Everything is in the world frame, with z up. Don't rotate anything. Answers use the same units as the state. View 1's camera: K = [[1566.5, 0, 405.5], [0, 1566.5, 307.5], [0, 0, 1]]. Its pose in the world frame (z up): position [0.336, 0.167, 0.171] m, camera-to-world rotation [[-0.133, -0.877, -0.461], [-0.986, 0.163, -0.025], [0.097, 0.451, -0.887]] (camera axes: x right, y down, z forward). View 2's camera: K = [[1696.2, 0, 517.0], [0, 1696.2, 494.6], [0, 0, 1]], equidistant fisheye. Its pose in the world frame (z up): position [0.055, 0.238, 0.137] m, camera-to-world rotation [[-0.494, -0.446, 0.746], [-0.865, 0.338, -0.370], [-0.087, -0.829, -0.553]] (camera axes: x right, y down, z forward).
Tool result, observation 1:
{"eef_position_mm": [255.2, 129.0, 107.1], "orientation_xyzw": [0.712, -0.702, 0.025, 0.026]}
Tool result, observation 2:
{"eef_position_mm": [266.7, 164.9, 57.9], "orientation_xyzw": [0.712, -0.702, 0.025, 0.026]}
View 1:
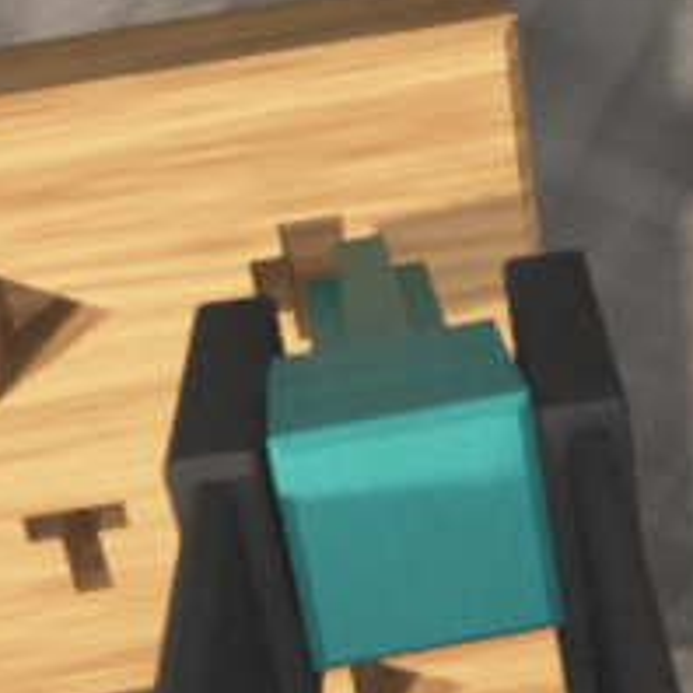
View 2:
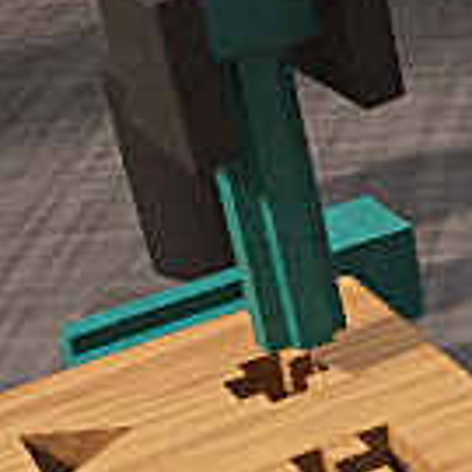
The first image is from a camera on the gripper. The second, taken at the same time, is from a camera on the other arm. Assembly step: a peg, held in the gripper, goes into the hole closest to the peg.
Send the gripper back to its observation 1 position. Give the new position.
[255.2, 129.0, 107.1]
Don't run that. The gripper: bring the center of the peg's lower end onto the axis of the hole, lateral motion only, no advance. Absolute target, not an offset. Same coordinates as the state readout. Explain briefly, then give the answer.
Now at [266.7, 164.9, 57.9]
Move by [0.4, 5.0, 0.0]
x: 266.7 + 0.4 = 267.1
y: 164.9 + 5.0 = 169.9
z: 57.9 + 0.0 = 57.9
So: [267.1, 169.9, 57.9]
